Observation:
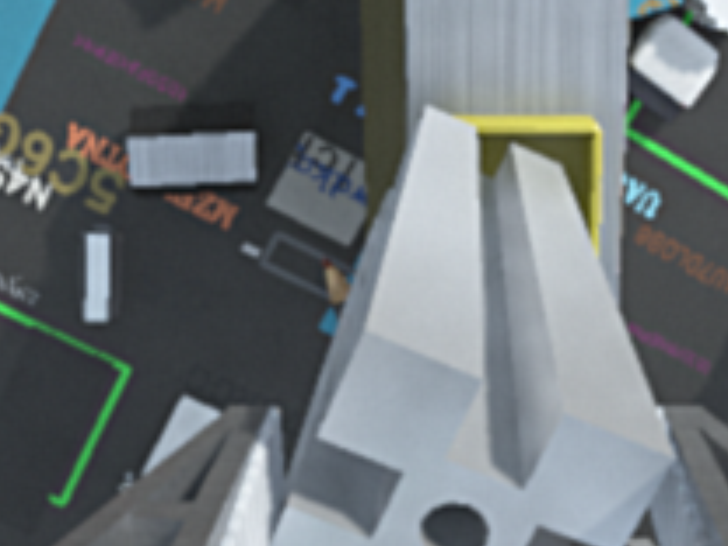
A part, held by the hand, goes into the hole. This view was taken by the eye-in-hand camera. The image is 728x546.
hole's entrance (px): [516, 207]
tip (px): [463, 200]
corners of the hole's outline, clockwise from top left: [439, 133], [594, 133], [589, 278], [440, 279]
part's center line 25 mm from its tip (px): [462, 231]
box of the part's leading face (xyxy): [369, 105, 560, 291]
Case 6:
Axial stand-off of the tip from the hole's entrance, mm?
Unclear from this far: about 0 to 6 mm. A closer look would help.
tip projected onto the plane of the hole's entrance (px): [463, 197]
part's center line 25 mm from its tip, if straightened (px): [463, 237]
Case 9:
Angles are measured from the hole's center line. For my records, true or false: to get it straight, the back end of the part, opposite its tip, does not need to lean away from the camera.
False
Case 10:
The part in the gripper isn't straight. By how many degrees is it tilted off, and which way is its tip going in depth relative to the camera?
2.7°, tip away from the camera
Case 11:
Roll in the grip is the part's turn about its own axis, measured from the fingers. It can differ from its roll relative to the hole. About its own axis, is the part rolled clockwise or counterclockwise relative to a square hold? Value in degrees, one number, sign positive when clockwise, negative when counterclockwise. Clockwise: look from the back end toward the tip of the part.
24.2
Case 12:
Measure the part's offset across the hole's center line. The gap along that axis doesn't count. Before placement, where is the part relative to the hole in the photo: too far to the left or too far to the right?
It's too far to the left.
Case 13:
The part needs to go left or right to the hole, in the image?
Right
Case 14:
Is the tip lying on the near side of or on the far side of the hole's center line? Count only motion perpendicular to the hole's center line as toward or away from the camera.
near side
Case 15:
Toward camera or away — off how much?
3 mm toward the camera.
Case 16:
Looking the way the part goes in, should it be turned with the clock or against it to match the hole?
Against it
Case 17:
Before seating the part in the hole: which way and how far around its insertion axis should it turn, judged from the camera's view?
counterclockwise 24.2°
